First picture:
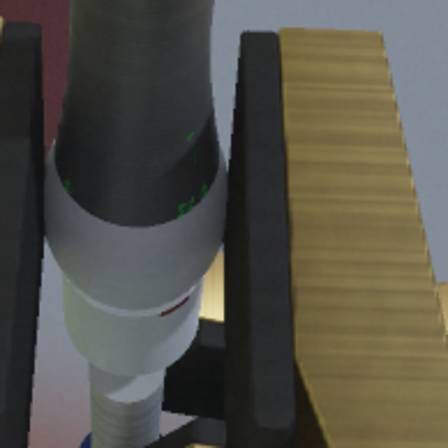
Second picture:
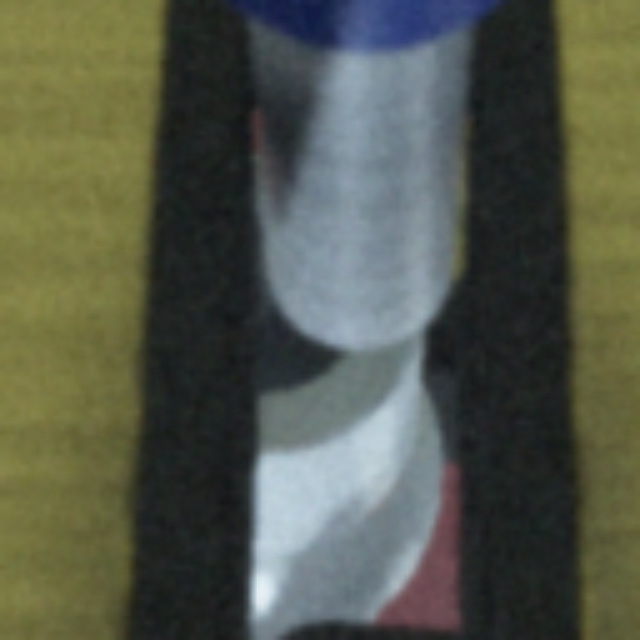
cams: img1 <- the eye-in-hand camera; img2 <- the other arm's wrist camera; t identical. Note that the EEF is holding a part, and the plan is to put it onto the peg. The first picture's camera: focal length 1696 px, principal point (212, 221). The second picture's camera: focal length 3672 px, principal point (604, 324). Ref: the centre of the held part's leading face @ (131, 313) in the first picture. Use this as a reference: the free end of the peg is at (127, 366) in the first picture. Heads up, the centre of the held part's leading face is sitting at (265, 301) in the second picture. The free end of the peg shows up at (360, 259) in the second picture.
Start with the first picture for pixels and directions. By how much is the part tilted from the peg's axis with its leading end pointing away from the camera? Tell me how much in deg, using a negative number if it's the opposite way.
0

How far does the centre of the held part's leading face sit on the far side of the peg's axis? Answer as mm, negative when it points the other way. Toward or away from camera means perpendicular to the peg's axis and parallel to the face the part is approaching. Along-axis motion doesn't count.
3

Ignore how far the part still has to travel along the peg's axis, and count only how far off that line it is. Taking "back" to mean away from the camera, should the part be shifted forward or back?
forward

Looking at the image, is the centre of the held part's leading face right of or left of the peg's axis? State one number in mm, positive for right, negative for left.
0

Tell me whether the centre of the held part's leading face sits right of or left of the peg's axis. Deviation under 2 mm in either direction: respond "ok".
ok
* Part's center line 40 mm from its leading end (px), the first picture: (139, 88)
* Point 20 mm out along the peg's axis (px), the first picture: (129, 279)
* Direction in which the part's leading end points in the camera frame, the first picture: [-0.05, 0.41, 0.91]
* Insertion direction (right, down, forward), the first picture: [-0.06, 0.41, 0.91]
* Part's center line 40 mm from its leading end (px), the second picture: (283, 574)
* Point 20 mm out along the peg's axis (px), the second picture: (358, 422)
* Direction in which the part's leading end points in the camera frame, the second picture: [0.07, -0.31, -0.95]
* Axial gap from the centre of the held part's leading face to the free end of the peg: 4 mm
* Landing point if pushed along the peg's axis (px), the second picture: (263, 265)
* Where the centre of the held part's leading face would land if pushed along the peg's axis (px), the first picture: (131, 329)
